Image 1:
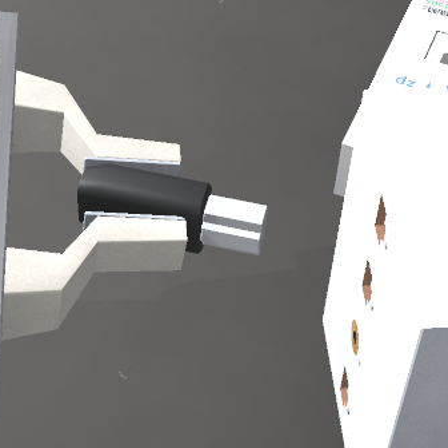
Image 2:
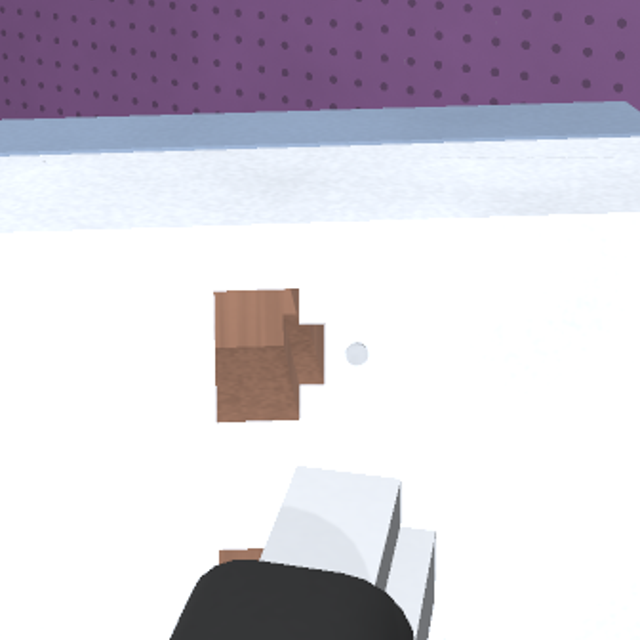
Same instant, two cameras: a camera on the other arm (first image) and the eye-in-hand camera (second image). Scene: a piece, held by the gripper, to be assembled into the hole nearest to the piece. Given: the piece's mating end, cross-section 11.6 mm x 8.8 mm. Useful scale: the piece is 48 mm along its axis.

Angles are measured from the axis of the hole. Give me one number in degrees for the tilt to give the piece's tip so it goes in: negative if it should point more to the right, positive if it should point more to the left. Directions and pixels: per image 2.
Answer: +18°
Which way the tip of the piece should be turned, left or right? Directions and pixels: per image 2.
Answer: It should be turned to the left.
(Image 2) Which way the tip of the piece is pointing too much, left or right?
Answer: It points too much to the right.
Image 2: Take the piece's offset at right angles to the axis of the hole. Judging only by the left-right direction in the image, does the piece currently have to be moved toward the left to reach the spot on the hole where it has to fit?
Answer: Yes
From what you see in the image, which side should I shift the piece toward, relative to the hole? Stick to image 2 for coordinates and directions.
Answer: The left
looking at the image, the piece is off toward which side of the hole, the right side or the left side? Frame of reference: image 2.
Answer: the right side
